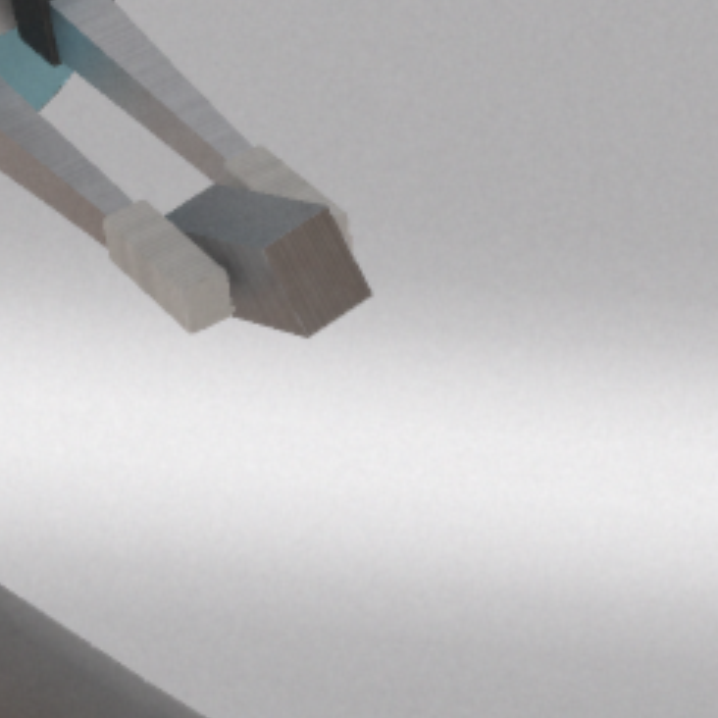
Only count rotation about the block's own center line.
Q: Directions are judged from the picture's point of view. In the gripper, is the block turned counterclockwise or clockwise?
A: counterclockwise

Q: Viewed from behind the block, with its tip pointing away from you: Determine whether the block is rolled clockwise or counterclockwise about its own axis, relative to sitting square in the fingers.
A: clockwise
